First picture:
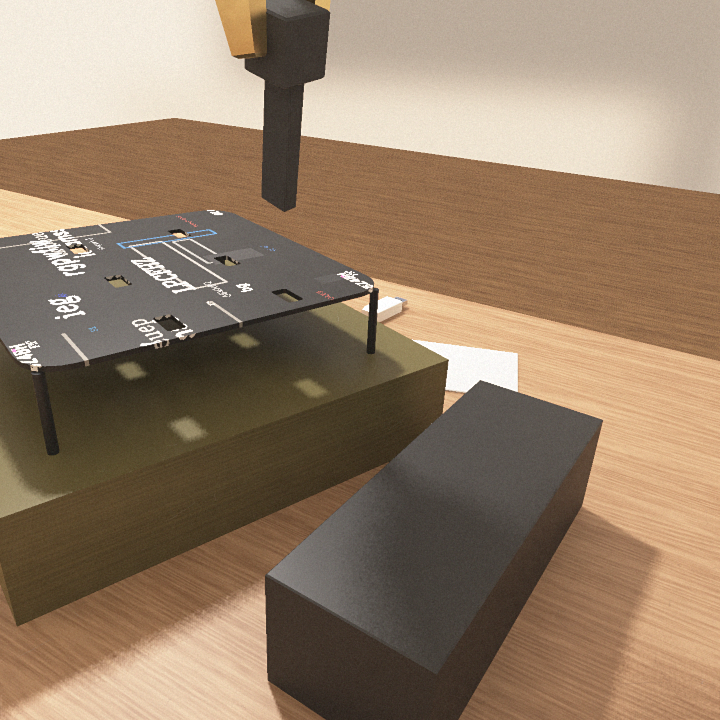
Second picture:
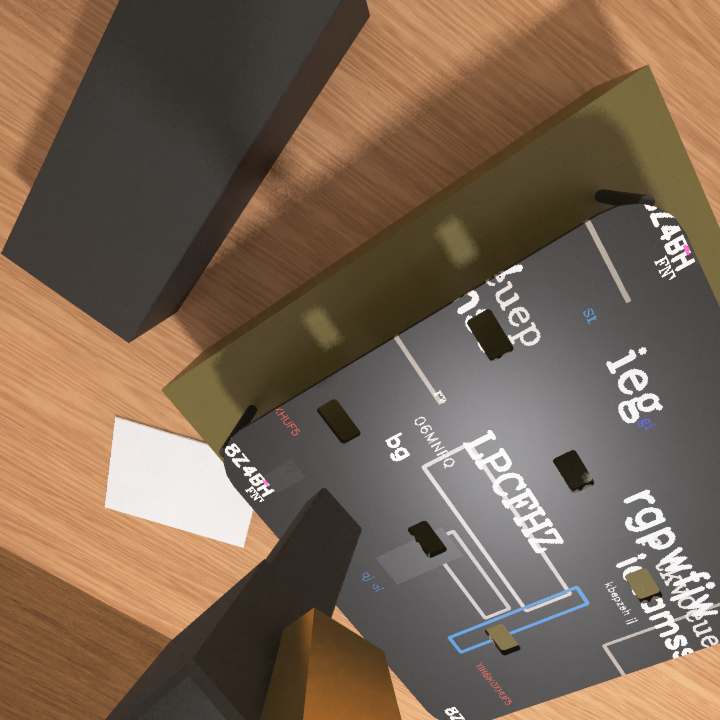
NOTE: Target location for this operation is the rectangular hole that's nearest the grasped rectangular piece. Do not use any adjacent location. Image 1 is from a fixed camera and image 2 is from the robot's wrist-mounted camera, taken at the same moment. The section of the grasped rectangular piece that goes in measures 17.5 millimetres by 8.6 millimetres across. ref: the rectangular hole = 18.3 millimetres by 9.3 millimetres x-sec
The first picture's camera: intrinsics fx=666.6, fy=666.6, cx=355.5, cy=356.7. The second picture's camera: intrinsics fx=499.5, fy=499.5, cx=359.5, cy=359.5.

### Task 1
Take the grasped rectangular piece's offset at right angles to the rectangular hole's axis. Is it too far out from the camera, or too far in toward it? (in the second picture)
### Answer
Too far out from the camera, 5.7 mm.
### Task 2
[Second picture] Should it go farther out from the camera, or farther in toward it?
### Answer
Farther in toward the camera, 5.7 mm.
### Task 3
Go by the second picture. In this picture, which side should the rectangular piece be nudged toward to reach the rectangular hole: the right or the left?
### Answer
It should be nudged toward the left.
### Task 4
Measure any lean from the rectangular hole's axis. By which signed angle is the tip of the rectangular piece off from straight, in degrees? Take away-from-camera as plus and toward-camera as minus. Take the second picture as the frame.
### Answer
+16.3°
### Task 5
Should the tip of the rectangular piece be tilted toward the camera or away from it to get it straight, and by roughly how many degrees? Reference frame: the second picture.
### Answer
Toward the camera, 16.3°
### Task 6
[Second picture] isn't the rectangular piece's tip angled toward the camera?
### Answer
no
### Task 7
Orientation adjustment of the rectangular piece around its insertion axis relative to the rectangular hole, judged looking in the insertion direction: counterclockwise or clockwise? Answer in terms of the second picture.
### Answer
clockwise
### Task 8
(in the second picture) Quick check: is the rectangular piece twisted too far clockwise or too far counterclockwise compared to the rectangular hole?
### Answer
counterclockwise
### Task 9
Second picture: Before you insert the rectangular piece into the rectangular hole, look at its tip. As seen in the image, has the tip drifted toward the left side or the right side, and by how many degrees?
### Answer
The right side, 7.0 degrees
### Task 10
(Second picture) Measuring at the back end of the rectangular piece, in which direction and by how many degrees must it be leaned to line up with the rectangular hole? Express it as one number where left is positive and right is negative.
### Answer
-7.0°
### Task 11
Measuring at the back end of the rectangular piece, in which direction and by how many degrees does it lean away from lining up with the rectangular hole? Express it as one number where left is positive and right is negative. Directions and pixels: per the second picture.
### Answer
+7.0°
